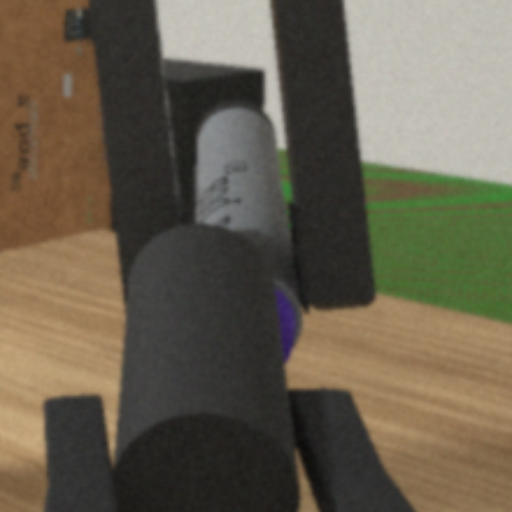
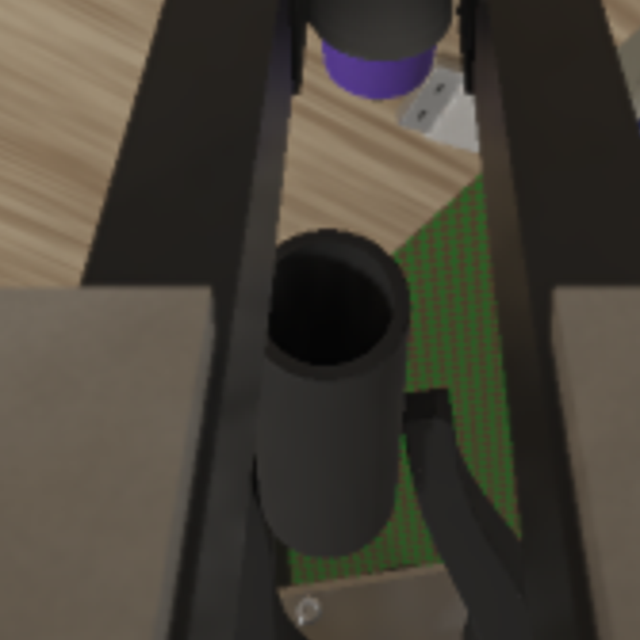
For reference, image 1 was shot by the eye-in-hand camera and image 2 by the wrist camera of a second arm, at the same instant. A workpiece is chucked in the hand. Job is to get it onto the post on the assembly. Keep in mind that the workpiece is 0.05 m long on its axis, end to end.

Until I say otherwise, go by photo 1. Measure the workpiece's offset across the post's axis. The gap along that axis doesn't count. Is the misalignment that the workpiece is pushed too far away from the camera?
No
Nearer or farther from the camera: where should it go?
farther
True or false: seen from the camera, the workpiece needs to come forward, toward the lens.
False
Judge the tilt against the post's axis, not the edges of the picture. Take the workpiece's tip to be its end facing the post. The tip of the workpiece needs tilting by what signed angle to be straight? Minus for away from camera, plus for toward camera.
-3.5°
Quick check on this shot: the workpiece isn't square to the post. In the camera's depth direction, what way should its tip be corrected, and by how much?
Away from the camera, 3.5°
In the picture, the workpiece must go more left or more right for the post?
More right
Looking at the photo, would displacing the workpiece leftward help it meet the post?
No
